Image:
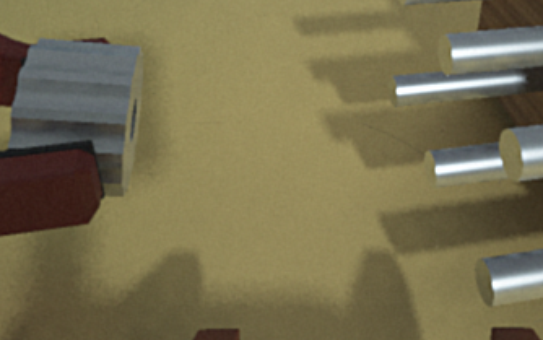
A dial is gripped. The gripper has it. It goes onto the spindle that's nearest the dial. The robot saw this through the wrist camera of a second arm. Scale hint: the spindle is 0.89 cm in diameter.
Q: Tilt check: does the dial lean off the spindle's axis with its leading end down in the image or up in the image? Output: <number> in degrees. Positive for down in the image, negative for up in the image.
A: 10

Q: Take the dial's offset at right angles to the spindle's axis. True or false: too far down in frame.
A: True

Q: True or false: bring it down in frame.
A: False

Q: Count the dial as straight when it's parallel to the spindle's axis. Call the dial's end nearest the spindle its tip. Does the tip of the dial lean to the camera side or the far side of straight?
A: It leans to the far side, by 2°.

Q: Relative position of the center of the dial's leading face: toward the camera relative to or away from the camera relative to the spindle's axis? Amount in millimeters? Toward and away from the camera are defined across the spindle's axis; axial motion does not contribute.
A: away, 7 mm
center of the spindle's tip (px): (445, 54)
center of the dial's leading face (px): (133, 120)
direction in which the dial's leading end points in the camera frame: [0.97, 0.10, 0.21]
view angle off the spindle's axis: 70°
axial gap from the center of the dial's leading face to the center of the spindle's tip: 66 mm
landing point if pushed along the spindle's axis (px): (438, 89)
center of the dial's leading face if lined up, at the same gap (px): (126, 83)
